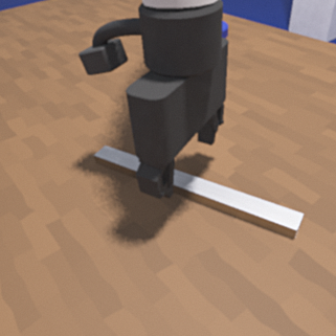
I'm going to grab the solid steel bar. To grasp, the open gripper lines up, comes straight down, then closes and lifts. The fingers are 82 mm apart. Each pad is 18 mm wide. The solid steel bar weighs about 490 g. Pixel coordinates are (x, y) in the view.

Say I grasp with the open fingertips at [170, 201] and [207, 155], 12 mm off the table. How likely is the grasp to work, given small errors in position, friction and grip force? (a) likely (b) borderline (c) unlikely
b
